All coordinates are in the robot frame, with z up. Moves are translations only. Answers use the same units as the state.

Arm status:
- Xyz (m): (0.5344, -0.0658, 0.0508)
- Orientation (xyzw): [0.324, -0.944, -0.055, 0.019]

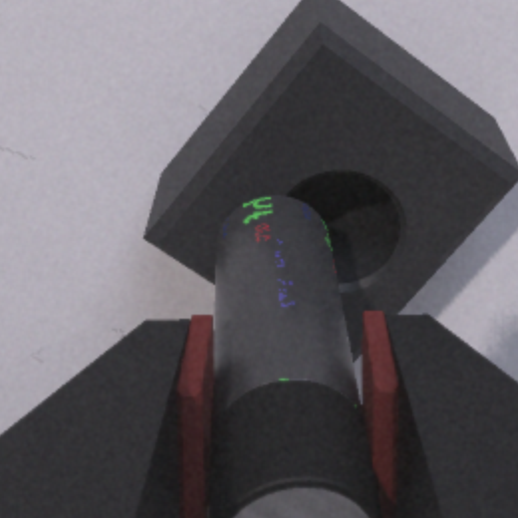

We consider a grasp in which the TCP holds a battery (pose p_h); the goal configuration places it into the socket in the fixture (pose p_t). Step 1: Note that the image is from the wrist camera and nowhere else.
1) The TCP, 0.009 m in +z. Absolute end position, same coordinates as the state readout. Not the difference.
(0.5344, -0.0658, 0.0598)
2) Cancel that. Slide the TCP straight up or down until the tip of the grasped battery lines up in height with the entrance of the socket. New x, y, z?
(0.5344, -0.0658, 0.0500)
